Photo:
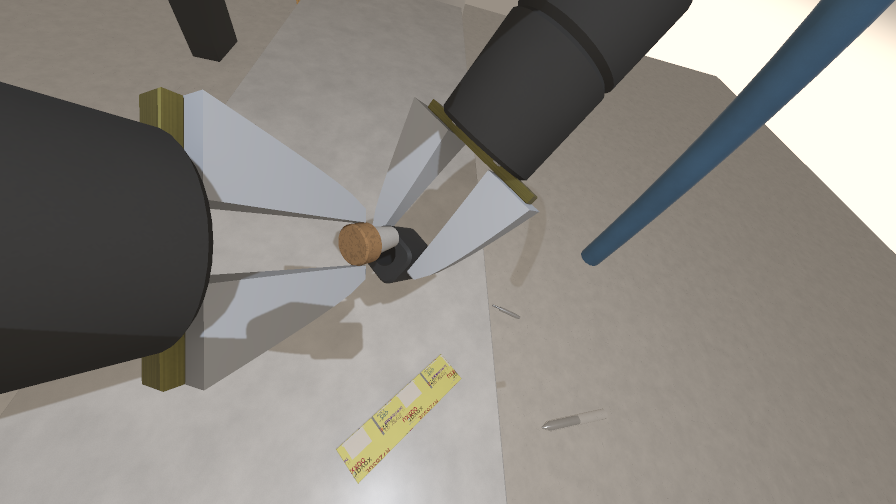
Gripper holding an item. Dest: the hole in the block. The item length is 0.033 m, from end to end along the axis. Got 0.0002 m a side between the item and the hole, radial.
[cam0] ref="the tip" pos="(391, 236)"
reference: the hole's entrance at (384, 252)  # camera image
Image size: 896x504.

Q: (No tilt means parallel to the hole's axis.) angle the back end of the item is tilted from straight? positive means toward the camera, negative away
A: -8°
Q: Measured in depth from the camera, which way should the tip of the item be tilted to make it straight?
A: Away from the camera
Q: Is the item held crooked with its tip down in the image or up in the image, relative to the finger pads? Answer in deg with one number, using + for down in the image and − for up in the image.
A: -11
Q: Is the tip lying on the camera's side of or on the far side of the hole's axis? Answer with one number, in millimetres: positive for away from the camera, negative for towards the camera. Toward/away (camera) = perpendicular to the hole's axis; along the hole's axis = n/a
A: -6.1
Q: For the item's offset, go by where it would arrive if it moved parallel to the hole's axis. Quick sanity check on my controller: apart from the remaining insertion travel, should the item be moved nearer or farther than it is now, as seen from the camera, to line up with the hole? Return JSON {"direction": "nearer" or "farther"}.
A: {"direction": "farther"}
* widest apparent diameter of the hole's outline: 26 px
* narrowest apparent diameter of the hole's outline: 22 px
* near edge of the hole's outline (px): (395, 253)
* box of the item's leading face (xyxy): [383, 226, 399, 246]
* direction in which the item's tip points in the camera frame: [0.50, -0.19, 0.84]
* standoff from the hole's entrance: 1.7 mm
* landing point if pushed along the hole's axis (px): (392, 236)
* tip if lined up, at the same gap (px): (382, 252)
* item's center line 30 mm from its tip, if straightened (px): (360, 235)
